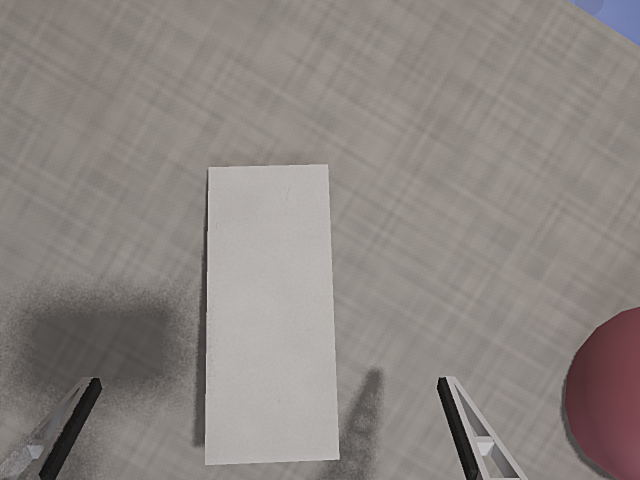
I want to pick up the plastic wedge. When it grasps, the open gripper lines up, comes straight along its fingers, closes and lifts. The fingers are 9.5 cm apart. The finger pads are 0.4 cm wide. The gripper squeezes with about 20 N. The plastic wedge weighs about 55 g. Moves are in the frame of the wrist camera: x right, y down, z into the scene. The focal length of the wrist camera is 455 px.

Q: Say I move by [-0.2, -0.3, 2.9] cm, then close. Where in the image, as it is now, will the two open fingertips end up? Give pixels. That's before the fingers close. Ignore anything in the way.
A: [135, 348] and [409, 347]

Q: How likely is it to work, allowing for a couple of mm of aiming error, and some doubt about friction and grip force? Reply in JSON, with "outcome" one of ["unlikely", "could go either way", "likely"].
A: {"outcome": "likely"}

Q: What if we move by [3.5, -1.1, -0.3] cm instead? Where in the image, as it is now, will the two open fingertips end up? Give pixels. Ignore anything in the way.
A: [224, 346] and [565, 346]

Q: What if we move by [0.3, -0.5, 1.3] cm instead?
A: [132, 353] and [437, 353]
